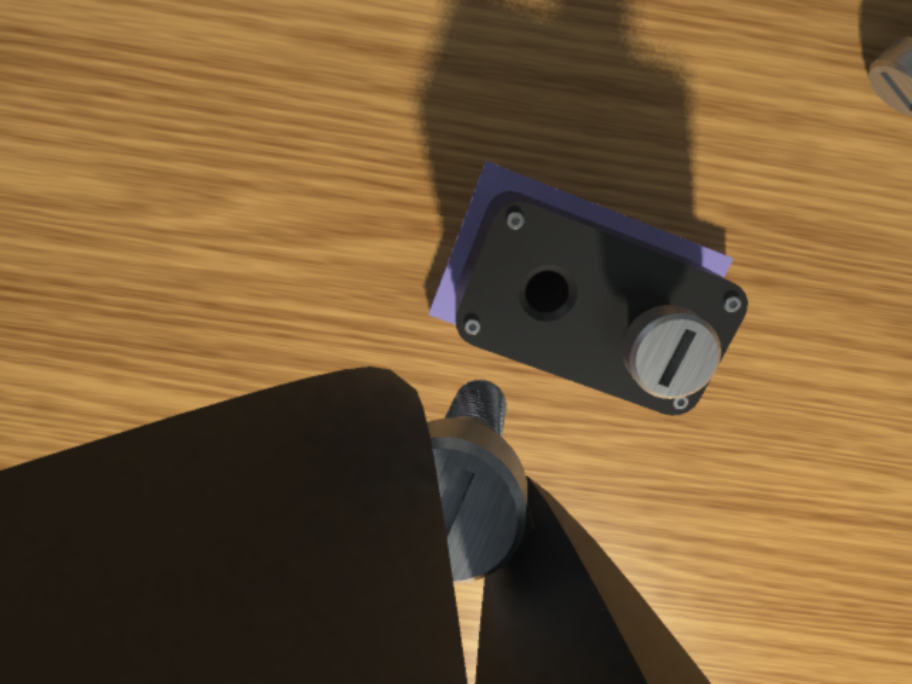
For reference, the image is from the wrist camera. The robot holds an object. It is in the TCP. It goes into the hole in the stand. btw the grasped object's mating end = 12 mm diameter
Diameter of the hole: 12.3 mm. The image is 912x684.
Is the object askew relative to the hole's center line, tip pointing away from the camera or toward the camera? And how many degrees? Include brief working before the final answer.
Tip at (480, 403)
50 mm back along its center line: (447, 507)
If it were straight, that would be at (493, 542)
The difference has a component of 42.5 px toward the camera
At about 5.94 px/mm, that's 42.5 / 5.94 = 7.2 mm
Its back end leans asin(7.2 / 50) = 8° that way, so its tip points away from the camera
=> 8° away
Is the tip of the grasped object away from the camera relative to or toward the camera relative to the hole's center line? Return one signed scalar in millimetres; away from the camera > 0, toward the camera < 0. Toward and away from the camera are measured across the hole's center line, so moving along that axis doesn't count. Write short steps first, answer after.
Tip at (480, 403), hole at (548, 293)
Gap along the axis ≈ 41.7 mm
Pushed straight in, it lands at (475, 344)
Its miss has a component of 27.9 px away from the camera
Scale that way ≈ 3.4 px/mm
Offset = 27.9 / 3.4 = 8.2 mm
=> 8.2
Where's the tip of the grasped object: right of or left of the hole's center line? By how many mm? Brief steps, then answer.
Tip at (480, 403), hole at (548, 293)
Gap along the axis ≈ 41.7 mm
Pushed straight in, it lands at (475, 344)
Its miss has a component of 84.4 px left
Scale that way ≈ 3.57 px/mm
Offset = 84.4 / 3.57 = 23.6 mm
=> 23.6 mm left
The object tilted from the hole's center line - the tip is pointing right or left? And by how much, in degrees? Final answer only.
5° right
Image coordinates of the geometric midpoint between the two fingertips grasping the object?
(456, 448)
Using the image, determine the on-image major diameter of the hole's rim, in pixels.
45
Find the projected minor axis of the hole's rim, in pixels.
42
